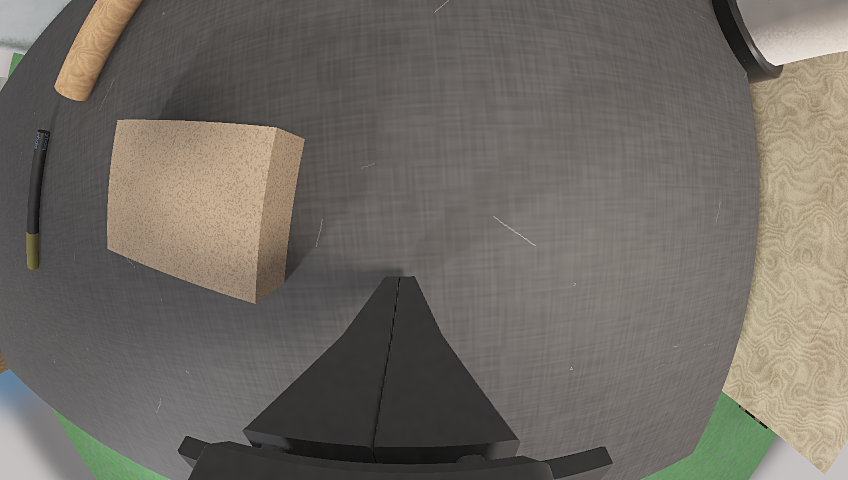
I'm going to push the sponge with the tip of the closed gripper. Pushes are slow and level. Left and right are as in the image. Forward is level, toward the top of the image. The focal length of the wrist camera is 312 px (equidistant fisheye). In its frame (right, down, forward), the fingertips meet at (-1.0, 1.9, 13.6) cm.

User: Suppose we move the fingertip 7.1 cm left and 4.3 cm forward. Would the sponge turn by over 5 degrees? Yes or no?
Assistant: Yes
